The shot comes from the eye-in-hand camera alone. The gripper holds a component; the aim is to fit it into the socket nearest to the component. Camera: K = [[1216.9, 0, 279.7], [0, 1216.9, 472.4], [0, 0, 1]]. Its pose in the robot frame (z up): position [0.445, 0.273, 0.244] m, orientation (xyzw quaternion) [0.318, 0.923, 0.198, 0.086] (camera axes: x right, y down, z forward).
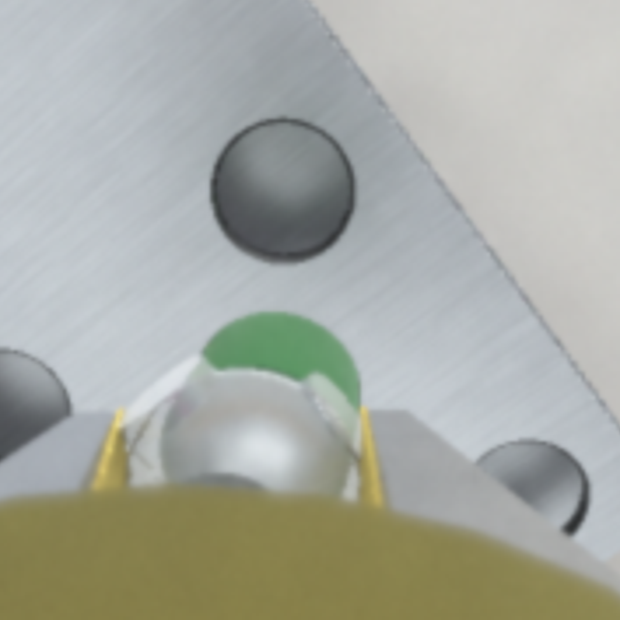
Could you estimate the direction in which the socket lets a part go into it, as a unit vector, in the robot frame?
[0.00, 0.00, -1.00]
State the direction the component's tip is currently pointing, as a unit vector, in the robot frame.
[-0.07, 0.06, -1.00]
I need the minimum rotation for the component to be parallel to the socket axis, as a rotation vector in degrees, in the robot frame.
[-3, -4, 0]
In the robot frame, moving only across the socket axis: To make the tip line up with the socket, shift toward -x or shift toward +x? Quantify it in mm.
-x, 8.8 mm
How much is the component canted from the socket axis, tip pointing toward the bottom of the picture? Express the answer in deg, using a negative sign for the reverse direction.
0.3
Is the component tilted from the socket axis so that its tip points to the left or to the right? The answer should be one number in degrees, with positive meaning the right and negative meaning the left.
5.1
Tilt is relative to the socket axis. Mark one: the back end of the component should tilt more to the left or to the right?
right
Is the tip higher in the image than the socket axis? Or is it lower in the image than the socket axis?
Lower
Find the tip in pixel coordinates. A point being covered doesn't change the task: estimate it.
(277, 390)
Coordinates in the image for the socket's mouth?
(283, 193)
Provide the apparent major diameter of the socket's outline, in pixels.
136 px
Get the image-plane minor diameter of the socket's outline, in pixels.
134 px
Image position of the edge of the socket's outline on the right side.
(350, 193)
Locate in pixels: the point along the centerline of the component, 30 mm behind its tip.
(246, 479)
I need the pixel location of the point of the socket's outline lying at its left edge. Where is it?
(215, 192)
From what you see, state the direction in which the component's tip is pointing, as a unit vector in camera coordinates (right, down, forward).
[0.12, -0.41, 0.90]
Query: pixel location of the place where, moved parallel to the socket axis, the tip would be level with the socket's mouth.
(288, 277)
